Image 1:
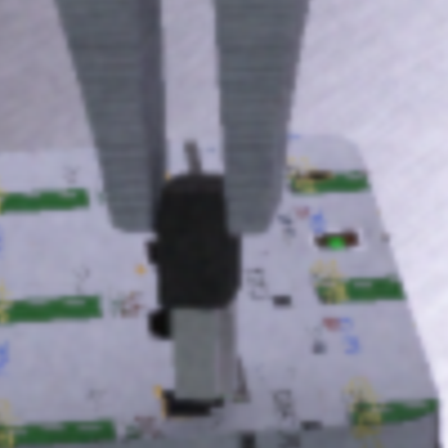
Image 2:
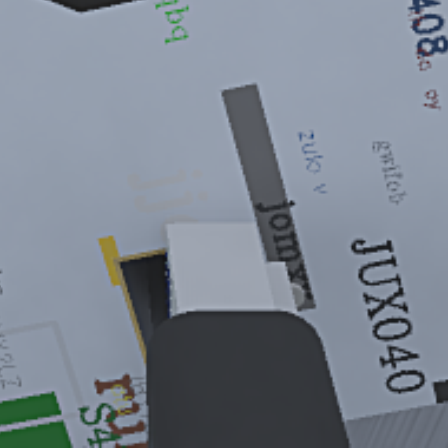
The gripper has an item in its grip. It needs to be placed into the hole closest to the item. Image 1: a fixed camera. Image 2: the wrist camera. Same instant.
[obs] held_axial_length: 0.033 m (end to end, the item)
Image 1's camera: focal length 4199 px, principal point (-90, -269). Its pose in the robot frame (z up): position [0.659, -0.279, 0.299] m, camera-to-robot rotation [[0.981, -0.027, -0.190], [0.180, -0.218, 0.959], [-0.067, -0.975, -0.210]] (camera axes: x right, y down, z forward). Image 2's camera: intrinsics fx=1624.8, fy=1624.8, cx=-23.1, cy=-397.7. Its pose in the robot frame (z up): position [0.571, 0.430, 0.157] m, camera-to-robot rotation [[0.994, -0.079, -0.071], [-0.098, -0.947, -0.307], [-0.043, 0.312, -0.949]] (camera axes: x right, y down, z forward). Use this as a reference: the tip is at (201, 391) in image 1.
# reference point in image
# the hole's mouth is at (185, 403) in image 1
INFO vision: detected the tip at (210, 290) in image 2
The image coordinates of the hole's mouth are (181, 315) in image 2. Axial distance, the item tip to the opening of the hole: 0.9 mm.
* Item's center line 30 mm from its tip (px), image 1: (197, 203)
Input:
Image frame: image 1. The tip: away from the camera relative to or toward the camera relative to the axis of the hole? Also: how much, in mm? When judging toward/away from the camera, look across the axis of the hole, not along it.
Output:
Away, 2.6 mm
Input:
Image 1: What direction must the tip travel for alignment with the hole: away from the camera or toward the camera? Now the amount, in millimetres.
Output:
Toward, 2.6 mm
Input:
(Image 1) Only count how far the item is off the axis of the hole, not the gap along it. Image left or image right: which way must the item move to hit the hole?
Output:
Image left
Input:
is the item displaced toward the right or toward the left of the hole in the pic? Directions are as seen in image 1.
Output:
toward the right
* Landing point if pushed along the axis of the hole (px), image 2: (209, 282)
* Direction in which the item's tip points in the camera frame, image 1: [0.03, 1.00, 0.09]
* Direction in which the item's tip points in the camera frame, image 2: [0.04, -0.19, 0.98]
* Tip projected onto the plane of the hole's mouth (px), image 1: (201, 396)
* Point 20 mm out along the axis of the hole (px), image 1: (178, 282)
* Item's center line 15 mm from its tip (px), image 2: (234, 428)
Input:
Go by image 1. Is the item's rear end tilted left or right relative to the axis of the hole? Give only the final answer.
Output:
Right
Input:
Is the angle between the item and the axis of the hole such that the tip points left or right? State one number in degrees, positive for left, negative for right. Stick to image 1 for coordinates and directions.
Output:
2
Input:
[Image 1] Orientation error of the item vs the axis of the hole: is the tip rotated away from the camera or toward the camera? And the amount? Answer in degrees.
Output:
Toward, 7 degrees
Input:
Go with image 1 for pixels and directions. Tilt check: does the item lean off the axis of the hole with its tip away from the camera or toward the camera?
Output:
Toward
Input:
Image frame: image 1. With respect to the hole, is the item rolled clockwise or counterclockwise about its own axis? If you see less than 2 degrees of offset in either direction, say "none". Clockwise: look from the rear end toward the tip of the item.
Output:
Clockwise
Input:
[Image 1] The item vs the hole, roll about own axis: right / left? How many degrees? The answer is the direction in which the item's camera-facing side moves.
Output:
Left, 13 degrees
